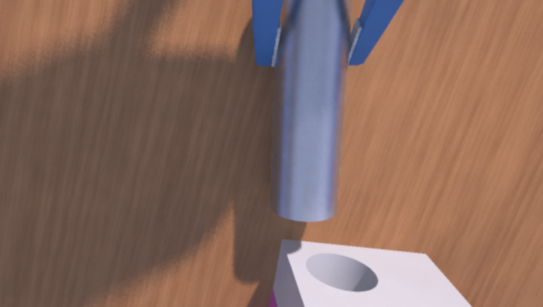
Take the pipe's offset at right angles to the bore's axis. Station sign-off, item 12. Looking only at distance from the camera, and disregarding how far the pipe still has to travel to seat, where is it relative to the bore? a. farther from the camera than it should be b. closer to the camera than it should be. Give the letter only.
a
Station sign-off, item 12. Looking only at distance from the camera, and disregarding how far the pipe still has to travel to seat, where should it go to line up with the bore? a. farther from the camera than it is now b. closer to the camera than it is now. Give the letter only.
b
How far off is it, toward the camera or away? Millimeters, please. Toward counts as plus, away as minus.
-1.3 mm
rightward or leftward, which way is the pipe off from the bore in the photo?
leftward
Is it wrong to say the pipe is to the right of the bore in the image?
Yes
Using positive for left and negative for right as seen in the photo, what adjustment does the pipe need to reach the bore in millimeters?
-17.6 mm
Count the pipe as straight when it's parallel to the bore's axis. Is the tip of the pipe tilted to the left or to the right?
The tip is tilted to the right.
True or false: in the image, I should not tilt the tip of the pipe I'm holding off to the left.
False
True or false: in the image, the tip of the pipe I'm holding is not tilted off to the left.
True
